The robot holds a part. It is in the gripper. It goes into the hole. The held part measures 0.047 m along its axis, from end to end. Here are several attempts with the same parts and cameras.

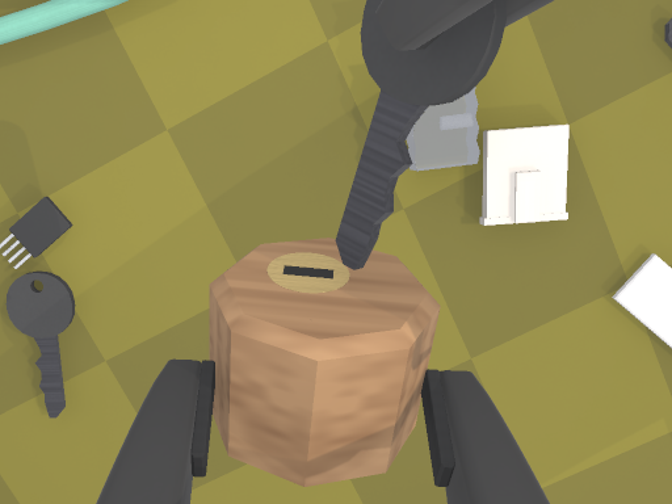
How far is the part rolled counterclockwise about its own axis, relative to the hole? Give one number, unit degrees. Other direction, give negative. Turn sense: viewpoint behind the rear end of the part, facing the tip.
-37
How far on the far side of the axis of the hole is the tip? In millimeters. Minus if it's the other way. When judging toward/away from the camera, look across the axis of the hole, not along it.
-0.3

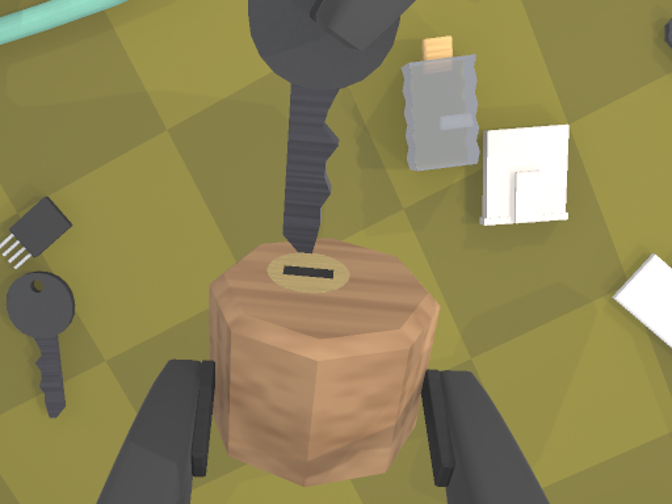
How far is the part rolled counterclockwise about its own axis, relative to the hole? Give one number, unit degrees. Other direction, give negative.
-1
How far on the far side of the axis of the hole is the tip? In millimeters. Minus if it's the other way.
2.0

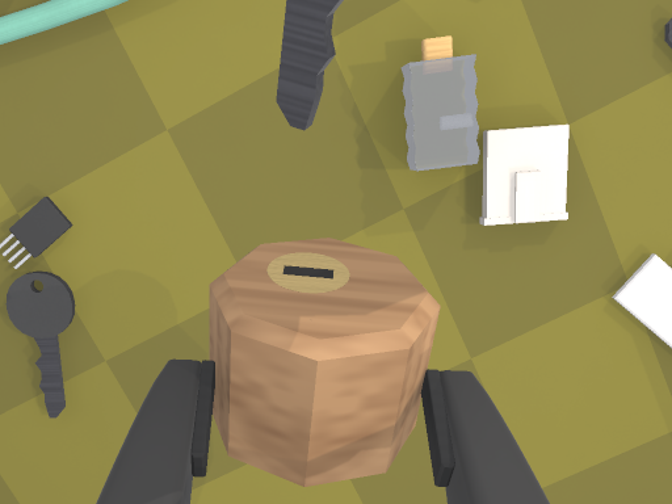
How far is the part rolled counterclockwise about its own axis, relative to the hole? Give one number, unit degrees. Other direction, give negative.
-21
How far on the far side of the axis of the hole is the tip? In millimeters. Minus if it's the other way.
0.0

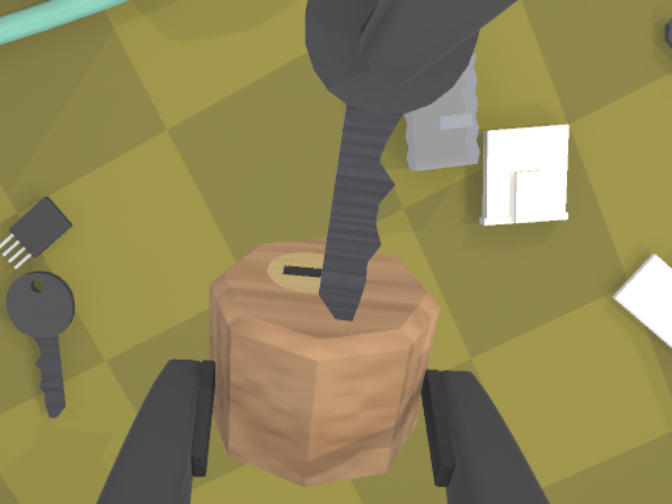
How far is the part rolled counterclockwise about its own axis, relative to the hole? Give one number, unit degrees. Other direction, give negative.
0
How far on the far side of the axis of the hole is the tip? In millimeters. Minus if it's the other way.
-23.6

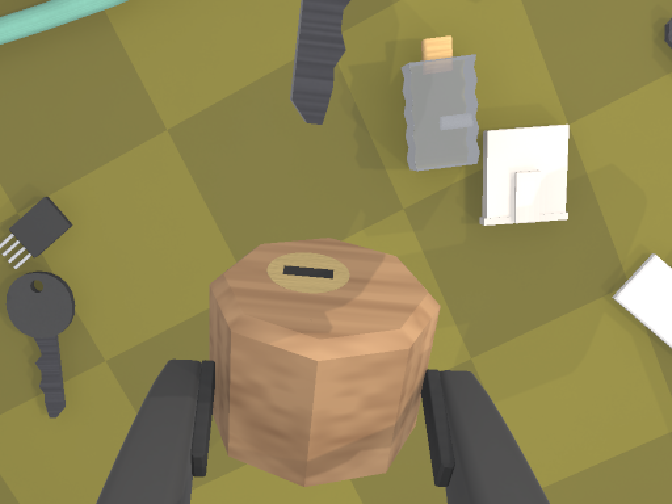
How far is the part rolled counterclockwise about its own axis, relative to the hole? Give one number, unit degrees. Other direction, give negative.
10
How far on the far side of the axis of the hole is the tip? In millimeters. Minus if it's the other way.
5.1

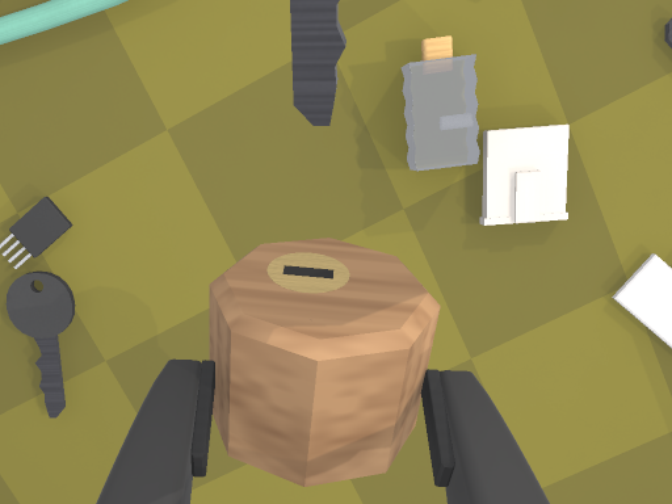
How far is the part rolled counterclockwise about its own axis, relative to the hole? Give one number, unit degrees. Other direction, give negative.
-2
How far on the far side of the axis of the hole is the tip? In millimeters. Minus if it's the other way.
-3.5

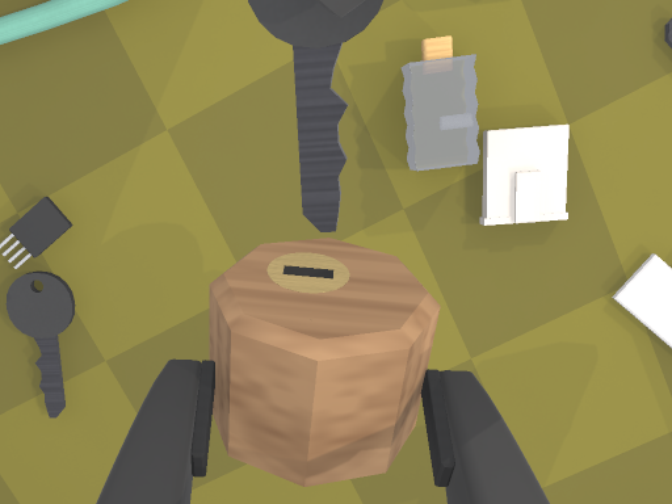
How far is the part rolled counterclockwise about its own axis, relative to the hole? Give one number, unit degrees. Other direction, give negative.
-2
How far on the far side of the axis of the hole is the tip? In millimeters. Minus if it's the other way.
-0.8

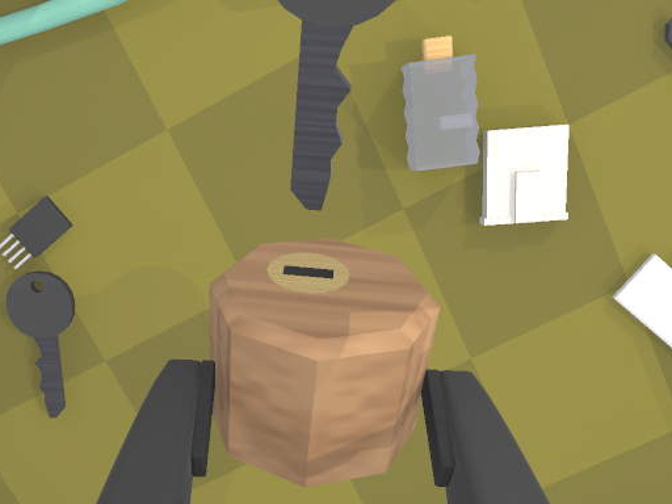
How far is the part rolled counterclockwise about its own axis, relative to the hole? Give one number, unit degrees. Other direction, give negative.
0
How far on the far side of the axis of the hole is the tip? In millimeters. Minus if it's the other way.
0.0
